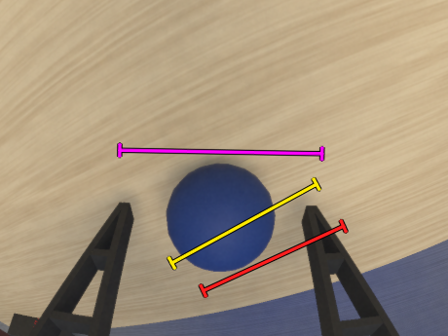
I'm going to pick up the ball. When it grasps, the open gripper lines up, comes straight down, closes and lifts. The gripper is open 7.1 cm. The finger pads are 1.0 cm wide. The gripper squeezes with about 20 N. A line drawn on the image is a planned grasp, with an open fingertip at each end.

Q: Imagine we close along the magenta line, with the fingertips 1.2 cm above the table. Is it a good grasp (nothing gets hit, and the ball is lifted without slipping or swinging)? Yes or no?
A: No
